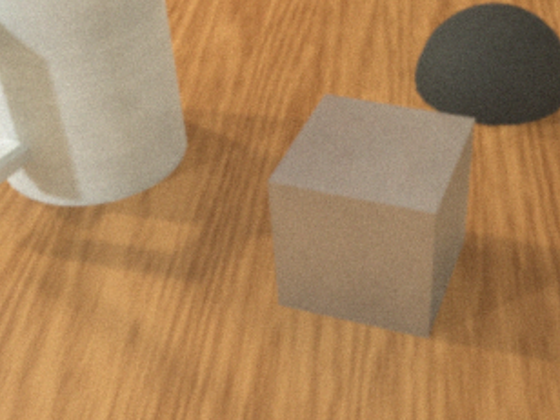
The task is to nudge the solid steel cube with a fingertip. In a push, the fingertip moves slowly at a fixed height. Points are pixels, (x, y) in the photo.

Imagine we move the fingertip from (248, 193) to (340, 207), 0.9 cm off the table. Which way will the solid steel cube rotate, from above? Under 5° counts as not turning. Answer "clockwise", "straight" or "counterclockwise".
clockwise
